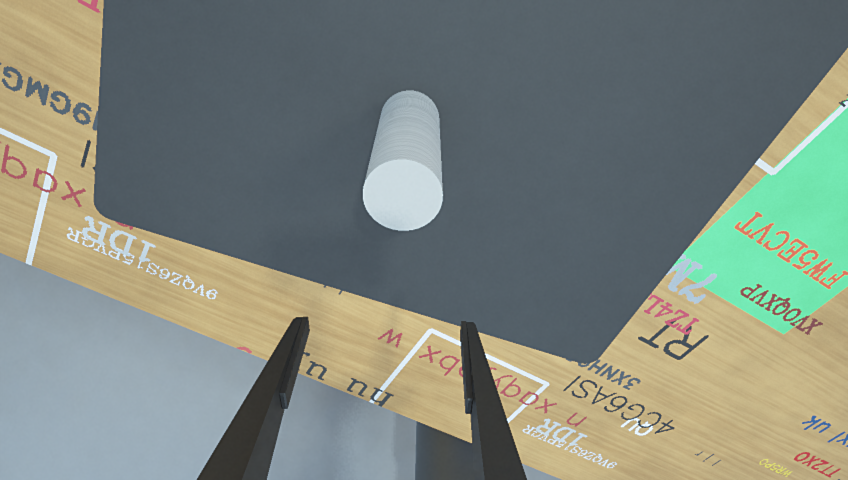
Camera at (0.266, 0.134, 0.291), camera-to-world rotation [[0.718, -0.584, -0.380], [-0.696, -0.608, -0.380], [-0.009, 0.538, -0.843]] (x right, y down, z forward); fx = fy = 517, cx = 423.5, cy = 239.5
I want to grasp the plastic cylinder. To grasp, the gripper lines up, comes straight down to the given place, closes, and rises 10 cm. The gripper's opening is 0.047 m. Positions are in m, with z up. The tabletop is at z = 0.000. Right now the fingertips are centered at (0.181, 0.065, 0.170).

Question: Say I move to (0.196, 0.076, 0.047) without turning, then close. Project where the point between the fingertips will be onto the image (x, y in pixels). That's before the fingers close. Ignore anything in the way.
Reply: (407, 128)

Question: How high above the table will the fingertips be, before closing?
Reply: 0.047 m

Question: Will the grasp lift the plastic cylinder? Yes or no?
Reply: Yes
